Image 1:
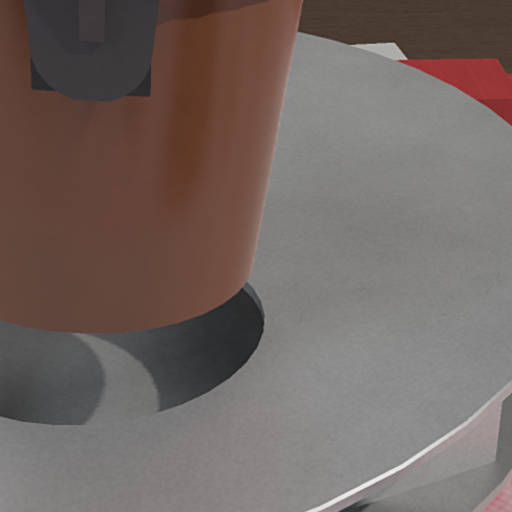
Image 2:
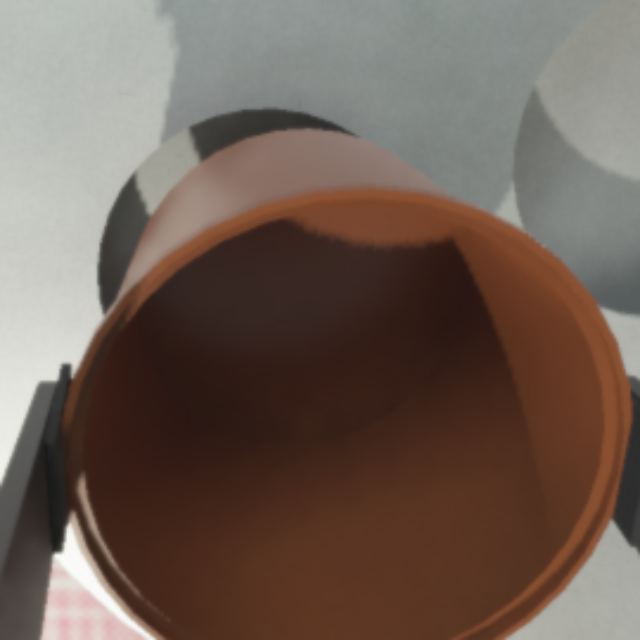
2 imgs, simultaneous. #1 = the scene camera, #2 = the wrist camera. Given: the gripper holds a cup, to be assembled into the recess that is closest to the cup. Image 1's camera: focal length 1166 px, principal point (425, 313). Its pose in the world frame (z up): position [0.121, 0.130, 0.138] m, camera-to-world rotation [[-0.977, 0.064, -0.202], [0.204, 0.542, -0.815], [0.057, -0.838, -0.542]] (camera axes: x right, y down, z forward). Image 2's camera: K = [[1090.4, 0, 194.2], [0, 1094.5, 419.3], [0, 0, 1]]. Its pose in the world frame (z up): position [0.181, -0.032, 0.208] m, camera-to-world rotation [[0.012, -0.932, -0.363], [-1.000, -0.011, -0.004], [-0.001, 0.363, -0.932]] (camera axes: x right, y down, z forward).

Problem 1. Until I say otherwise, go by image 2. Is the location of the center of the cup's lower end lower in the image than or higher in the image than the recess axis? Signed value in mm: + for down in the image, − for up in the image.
0

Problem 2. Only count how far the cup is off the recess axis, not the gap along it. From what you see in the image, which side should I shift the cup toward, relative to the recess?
The left

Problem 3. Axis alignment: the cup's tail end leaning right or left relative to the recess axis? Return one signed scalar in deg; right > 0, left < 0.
1.0

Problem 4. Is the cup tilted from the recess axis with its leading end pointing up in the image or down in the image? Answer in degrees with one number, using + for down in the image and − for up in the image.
-5.8
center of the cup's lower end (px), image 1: (93, 247)
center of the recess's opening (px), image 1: (98, 322)
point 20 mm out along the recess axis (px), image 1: (87, 220)
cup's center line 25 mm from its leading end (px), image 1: (94, 110)
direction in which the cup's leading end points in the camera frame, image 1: [-0.15, 0.85, 0.50]
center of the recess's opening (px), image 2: (262, 279)
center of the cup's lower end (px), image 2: (297, 299)
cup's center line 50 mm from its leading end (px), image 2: (338, 447)
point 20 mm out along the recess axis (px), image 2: (269, 311)
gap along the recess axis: 12 mm
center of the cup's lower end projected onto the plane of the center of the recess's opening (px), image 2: (291, 280)
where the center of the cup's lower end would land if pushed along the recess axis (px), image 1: (100, 307)
